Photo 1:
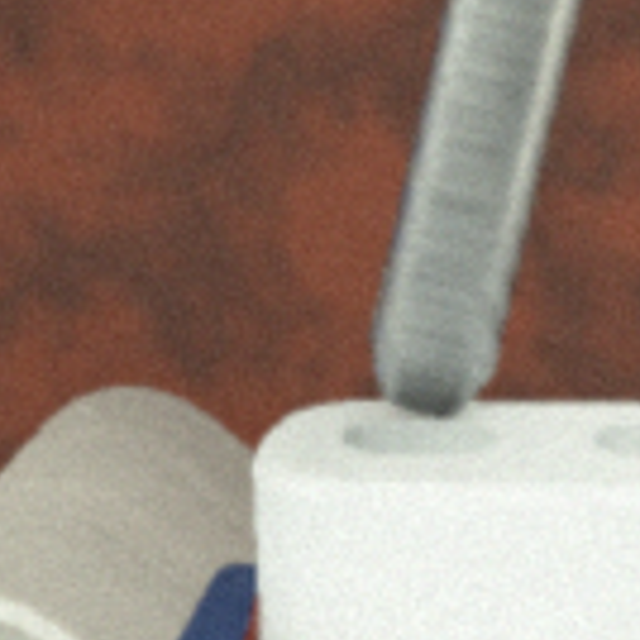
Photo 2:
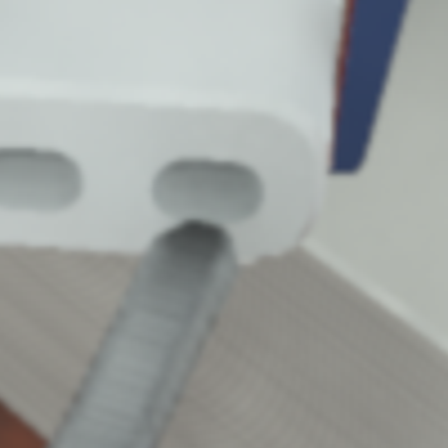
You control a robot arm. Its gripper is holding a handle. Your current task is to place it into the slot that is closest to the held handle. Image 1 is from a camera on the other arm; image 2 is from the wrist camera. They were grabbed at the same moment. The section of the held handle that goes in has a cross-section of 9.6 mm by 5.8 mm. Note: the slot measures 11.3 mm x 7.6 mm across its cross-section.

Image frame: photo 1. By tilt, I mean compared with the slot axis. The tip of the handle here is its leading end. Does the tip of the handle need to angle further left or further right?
Further right
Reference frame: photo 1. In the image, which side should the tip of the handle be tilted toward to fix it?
Right
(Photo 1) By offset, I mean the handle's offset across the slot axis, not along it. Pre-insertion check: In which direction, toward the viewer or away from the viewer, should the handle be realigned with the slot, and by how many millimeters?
Toward the viewer, 5 mm
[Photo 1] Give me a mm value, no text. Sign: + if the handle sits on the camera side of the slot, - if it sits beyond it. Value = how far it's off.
-5
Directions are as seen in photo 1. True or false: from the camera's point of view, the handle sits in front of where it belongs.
False
